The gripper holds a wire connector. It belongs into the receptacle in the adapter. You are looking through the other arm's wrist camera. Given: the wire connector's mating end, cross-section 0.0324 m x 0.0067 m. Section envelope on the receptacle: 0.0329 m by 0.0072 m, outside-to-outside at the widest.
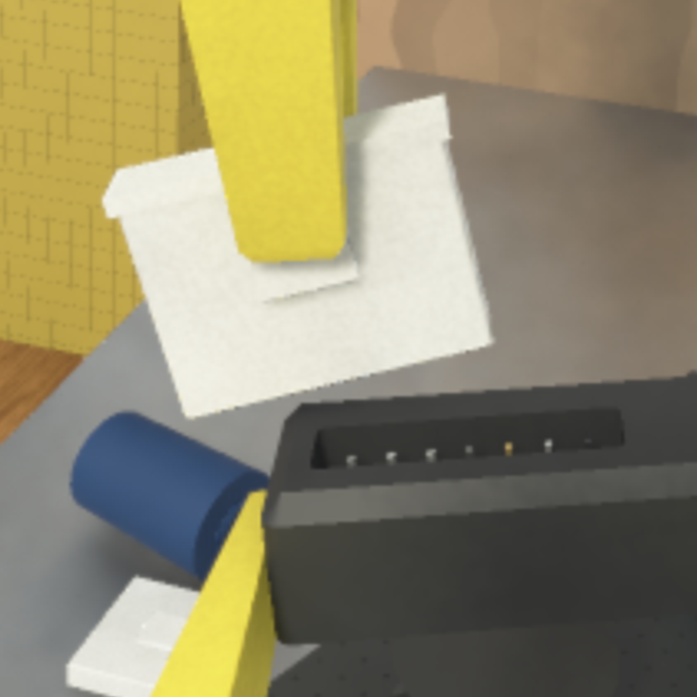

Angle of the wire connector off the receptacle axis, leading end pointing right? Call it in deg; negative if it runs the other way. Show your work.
Leading end at (342, 366)
10 mm back along its center line: (318, 283)
If it were straight, that would be at (333, 281)
The difference has a component of 15.3 px left
At about 9.85 px/mm, that's 15.3 / 9.85 = 1.6 mm
Its rear end leans asin(1.6 / 10) = 9° that way, so its leading end points right
=> 9
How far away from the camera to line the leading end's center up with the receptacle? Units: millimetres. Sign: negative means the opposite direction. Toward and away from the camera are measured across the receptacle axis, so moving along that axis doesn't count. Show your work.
Leading end at (342, 366), receptacle at (468, 437)
Gap along the axis ≈ 8.4 mm
Pushed straight in, it lands at (349, 434)
Its miss has a component of 18.7 px away from the camera
Scale that way ≈ 5.53 px/mm
Offset = 18.7 / 5.53 = 3.4 mm
=> -3.4
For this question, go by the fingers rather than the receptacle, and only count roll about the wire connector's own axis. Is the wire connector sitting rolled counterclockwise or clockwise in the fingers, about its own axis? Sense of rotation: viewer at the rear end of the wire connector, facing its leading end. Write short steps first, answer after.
Across its leading end, its midline runs from (190, 403) to (492, 329)
Square in the fingers, that would run from (192, 397) to (492, 334)
So it's rolled about 4° counterclockwise
=> Counterclockwise
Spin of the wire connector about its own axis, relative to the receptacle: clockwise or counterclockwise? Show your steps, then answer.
Across its leading end, its midline runs from (190, 403) to (492, 329)
Matched to the receptacle, that would run from (192, 397) to (492, 334)
So it's rolled about 4° counterclockwise
=> Counterclockwise
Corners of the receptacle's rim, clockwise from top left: (317, 428), (619, 406), (626, 446), (308, 469)
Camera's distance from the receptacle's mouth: 15.2 cm
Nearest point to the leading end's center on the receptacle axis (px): (463, 368)
